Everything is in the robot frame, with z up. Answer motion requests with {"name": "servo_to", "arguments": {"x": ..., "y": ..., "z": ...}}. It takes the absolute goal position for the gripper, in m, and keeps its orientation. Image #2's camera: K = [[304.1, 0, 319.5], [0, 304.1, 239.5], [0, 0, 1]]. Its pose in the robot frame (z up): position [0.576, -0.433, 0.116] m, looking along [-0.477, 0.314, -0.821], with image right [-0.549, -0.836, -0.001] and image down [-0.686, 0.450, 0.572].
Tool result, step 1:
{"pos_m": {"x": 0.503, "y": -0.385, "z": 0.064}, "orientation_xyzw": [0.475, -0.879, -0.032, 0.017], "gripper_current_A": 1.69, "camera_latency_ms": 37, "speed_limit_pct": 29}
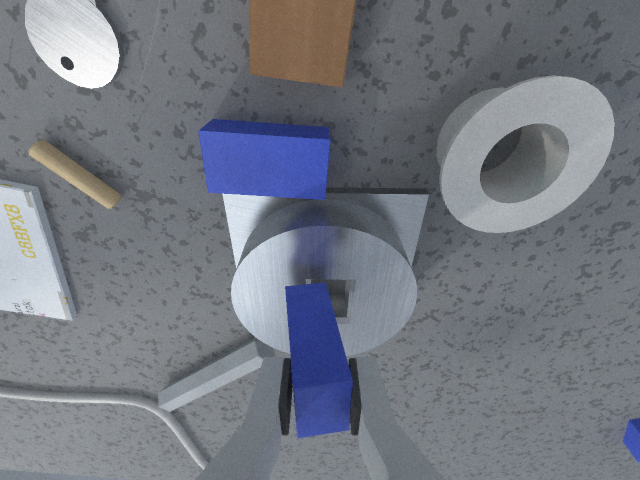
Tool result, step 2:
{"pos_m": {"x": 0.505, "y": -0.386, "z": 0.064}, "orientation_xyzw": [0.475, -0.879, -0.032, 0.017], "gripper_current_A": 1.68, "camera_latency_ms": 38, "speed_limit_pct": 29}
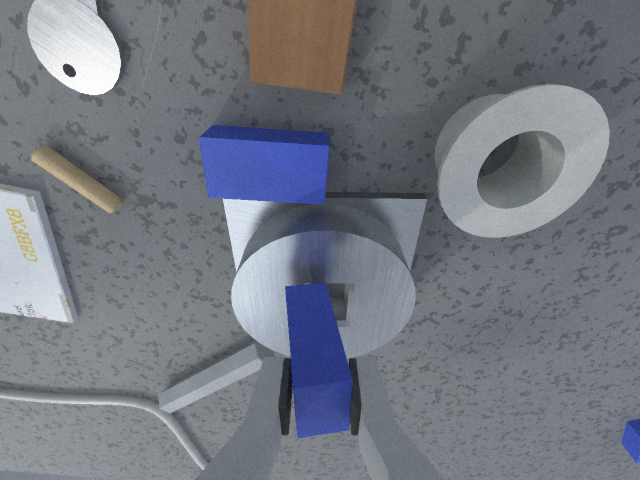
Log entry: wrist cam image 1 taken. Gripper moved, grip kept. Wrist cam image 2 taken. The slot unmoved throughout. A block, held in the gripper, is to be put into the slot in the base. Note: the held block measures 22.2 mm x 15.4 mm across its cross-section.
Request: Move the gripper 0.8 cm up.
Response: {"name": "servo_to", "arguments": {"x": 0.505, "y": -0.386, "z": 0.072}}
